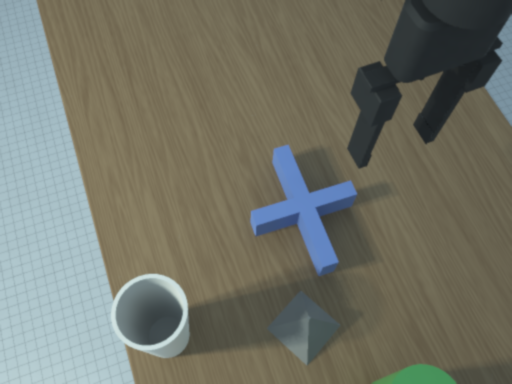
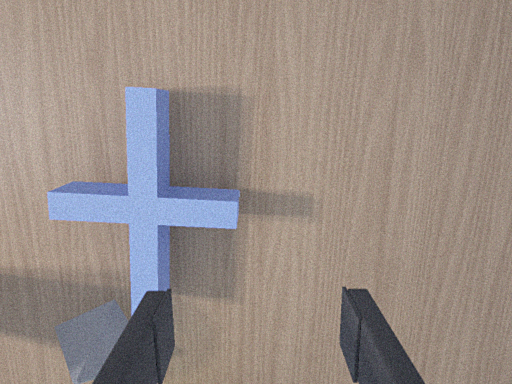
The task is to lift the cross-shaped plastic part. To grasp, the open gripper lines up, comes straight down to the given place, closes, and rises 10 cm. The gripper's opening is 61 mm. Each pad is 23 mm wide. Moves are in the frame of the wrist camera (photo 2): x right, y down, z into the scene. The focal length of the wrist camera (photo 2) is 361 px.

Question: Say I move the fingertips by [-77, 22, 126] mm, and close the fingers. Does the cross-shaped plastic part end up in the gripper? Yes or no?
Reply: Yes

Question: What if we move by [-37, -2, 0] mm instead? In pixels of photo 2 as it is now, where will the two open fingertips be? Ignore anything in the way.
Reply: [72, 310] and [239, 308]

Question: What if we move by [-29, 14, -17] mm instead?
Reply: [70, 380] and [263, 378]

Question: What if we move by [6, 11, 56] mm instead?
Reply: [208, 300] and [325, 299]

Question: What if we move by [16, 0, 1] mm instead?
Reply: [216, 316] and [382, 314]

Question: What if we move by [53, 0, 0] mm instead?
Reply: [317, 317] and [484, 315]

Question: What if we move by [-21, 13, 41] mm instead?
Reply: [148, 315] and [275, 313]

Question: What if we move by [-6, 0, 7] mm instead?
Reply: [160, 311] and [319, 309]

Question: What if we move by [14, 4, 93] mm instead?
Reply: [229, 271] and [327, 270]
